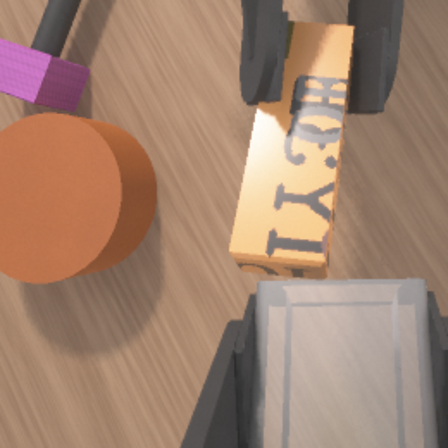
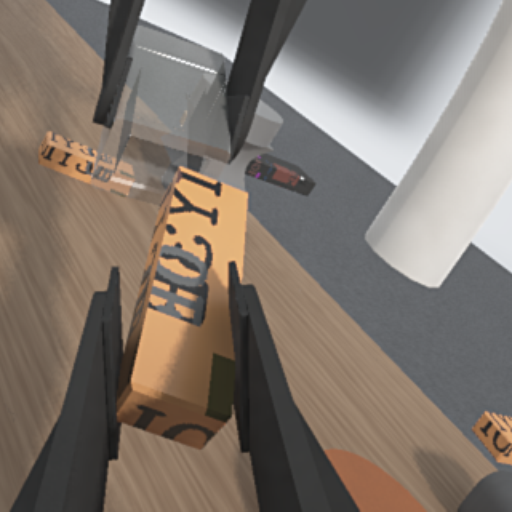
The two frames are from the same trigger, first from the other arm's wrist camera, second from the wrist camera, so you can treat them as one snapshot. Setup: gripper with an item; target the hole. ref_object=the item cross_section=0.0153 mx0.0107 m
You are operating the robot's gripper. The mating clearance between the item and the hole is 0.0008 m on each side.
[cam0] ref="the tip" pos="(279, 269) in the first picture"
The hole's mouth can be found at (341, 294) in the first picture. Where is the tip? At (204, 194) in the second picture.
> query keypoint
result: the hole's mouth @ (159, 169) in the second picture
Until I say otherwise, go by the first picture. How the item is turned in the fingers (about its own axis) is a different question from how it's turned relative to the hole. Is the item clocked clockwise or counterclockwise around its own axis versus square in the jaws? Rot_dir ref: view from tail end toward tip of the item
Clockwise
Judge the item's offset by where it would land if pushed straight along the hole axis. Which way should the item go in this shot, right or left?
It should go right.
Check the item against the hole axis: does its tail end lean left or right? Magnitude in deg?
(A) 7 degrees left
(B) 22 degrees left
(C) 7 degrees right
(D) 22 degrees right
C
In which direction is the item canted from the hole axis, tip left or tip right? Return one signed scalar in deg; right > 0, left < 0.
-7
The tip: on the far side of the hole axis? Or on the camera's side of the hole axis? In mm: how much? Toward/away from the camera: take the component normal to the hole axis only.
0 mm
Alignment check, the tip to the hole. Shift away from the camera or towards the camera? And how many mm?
0 mm
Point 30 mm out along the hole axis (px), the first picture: (339, 127)
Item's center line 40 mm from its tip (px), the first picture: (311, 64)
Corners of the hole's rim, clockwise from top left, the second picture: (130, 138), (206, 160), (185, 199), (112, 178)
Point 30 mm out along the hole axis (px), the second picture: (148, 292)
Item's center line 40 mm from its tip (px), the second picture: (174, 376)
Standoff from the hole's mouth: 4 mm
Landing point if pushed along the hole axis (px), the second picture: (204, 180)
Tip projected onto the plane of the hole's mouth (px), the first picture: (278, 294)
